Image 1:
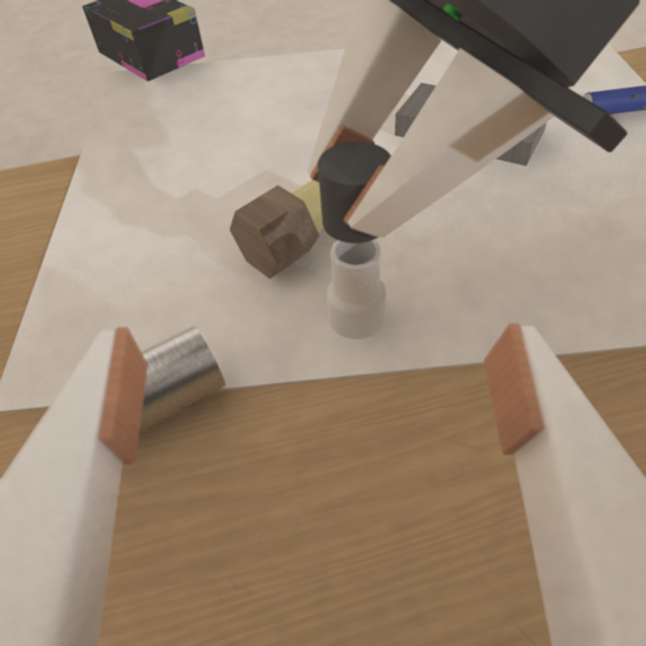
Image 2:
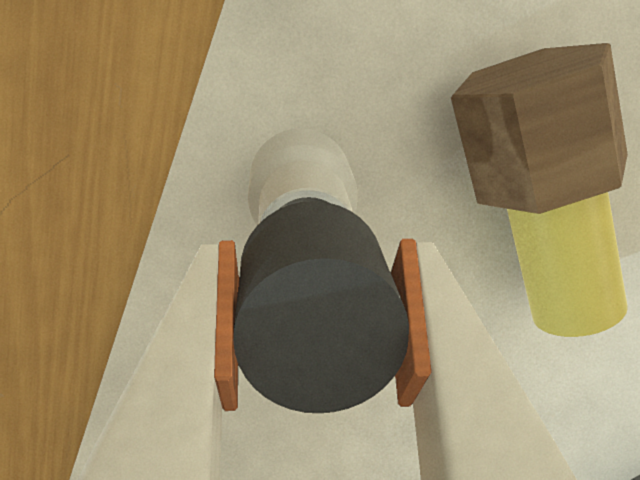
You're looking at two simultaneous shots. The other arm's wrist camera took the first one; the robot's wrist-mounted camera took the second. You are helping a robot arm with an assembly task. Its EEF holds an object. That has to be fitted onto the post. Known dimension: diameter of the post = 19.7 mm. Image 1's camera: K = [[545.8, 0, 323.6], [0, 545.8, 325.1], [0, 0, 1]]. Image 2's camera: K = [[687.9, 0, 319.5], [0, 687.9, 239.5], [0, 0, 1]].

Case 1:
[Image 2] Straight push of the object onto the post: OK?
Yes. It's lined up and straight, so slide it straight on.
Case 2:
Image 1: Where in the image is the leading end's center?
(356, 221)
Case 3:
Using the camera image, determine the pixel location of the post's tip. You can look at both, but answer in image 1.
(355, 250)
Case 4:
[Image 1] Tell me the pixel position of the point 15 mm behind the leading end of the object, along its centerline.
(355, 187)
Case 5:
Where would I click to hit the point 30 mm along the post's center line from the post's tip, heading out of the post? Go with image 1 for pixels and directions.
(354, 186)
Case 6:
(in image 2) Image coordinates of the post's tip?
(308, 236)
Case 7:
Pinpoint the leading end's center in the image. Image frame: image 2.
(311, 268)
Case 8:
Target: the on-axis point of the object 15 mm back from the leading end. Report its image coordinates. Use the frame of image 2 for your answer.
(317, 307)
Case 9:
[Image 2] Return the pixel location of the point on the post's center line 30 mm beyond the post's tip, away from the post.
(317, 306)
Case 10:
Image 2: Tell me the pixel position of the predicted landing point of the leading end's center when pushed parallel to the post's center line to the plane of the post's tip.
(307, 238)
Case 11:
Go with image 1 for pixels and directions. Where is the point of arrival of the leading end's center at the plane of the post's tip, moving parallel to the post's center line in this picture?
(356, 250)
